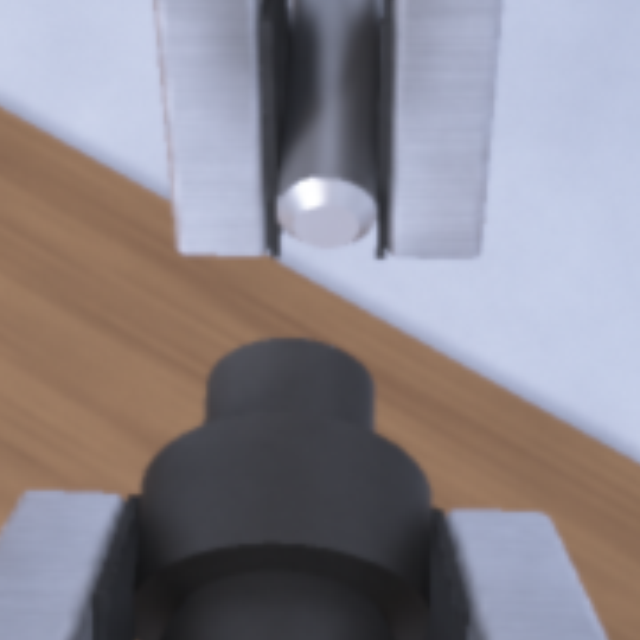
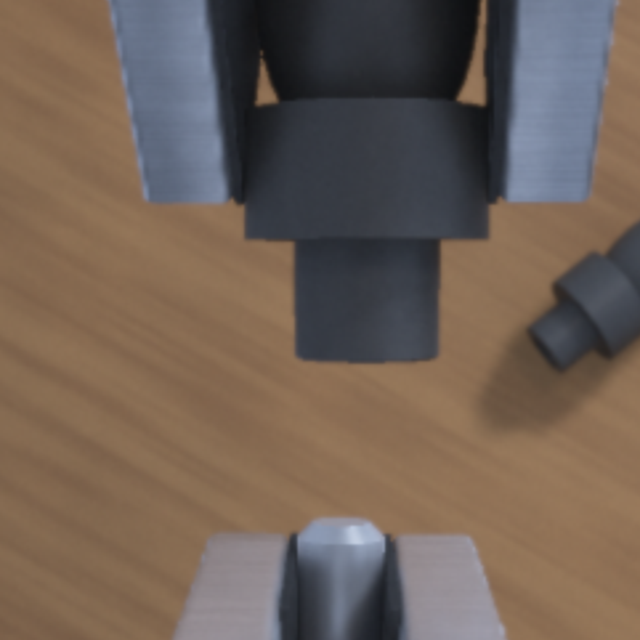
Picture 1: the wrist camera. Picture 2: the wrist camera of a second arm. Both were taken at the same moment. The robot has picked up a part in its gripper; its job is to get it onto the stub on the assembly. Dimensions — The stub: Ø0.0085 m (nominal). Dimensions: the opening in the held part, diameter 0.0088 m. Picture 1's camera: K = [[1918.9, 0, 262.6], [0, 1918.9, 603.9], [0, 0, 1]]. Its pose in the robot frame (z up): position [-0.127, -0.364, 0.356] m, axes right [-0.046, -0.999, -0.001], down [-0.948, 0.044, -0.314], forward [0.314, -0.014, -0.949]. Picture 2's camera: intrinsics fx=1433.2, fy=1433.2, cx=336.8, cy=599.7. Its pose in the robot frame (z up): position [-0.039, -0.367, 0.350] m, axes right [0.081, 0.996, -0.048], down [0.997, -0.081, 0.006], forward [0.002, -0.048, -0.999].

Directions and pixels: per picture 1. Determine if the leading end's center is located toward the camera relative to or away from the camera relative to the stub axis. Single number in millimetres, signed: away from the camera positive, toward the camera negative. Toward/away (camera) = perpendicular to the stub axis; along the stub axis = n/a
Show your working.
Picture 1: leading end at (290, 388), stub at (326, 226)
Picture 2: leading end at (366, 358), stub at (340, 521)
Let g be the gap along the axis, d the offset away from picture 1's camera, and s the offset to the right in picture 1
s ≈ -2.2 mm
In picture 1 it looks 13.1 mm out along the axis: 0.75 g + 0.67 d + 0.01 s = 13.1
In picture 2 it looks 15.7 mm out along the axis: 0.99 g + 0.16 d + 0.01 s = 15.7
Solving: g = 15.5 mm, d = 2.2 mm
So: 2.2
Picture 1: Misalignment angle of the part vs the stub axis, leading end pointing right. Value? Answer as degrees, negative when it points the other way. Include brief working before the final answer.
Leading end at (290, 388)
20 mm back along its center line: (281, 597)
If it were straight, that would be at (278, 599)
The difference has a component of 2.9 px right
At about 13.11 px/mm, that's 2.9 / 13.11 = 0.2 mm
Its back end leans asin(0.2 / 20) = 1° that way, so its leading end points left
So: -1
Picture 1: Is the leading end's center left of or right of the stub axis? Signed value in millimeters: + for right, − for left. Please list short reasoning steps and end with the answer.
Leading end at (290, 388), stub at (326, 226)
Gap along the axis ≈ 15.5 mm
Pushed straight on, it lands at (299, 243)
Its miss has a component of 26.0 px left
Scale that way ≈ 11.74 px/mm
Offset = 26.0 / 11.74 = 2.2 mm
So: -2.2
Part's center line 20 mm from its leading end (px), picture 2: (367, 139)
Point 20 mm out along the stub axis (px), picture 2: (343, 310)
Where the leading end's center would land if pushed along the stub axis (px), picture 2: (364, 518)
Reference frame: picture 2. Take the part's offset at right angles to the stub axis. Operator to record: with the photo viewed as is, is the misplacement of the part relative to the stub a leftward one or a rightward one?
Rightward
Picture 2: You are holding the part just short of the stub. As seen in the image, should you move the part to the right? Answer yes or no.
No
